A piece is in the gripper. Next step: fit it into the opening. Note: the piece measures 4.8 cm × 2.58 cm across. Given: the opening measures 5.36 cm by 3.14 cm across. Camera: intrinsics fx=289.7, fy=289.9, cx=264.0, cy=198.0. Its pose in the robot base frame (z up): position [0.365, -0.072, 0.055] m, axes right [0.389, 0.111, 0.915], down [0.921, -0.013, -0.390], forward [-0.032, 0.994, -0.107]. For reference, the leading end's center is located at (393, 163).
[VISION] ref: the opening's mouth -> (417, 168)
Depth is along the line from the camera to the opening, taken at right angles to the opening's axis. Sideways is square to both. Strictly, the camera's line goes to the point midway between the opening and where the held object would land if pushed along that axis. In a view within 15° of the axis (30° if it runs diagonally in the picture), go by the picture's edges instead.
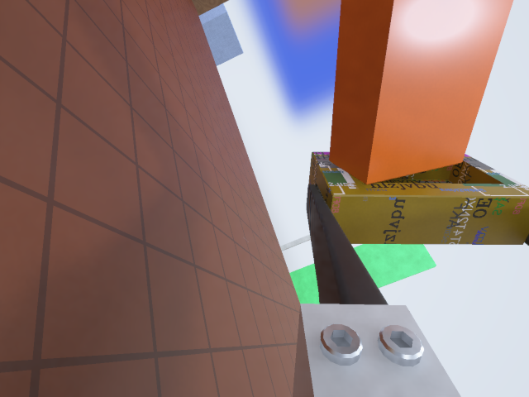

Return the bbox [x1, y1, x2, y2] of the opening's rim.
[346, 155, 504, 183]
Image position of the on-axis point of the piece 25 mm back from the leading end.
(404, 103)
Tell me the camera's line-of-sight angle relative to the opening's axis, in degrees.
71
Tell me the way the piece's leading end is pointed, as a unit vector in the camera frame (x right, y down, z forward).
[0.04, 0.87, 0.49]
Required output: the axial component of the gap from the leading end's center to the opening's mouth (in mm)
2.1
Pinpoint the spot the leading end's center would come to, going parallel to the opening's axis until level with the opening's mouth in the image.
(392, 167)
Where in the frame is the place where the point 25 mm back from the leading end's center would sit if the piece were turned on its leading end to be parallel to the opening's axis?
(407, 102)
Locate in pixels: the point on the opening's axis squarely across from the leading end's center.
(418, 163)
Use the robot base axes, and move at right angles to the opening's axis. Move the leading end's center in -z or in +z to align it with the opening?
+z
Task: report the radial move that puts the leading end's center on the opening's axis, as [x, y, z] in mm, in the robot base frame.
[4.4, 1.4, 9.9]
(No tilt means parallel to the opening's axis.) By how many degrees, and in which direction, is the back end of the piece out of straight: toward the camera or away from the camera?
3°, toward the camera
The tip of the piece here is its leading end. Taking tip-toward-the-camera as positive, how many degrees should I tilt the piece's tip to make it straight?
3 degrees
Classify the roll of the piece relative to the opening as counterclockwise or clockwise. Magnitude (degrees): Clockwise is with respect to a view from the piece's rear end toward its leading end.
20° counterclockwise
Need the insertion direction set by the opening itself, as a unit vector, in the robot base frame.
[0.79, 0.45, -0.41]
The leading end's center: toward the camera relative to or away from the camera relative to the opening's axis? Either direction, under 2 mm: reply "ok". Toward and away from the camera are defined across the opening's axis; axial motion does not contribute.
Toward
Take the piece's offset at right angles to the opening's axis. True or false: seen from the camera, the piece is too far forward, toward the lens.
True
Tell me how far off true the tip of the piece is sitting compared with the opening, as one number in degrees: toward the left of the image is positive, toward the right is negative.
-2°
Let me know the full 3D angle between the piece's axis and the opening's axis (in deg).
4
